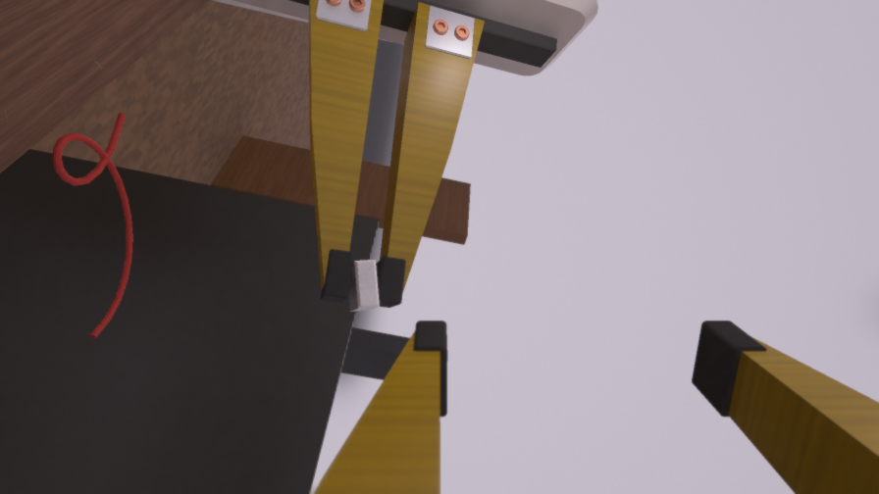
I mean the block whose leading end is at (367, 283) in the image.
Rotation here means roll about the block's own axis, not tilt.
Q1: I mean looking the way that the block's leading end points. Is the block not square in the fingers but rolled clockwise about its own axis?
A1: Yes
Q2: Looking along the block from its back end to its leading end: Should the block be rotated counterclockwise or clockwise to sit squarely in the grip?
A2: Counterclockwise
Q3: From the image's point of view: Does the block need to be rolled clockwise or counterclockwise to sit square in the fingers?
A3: Clockwise
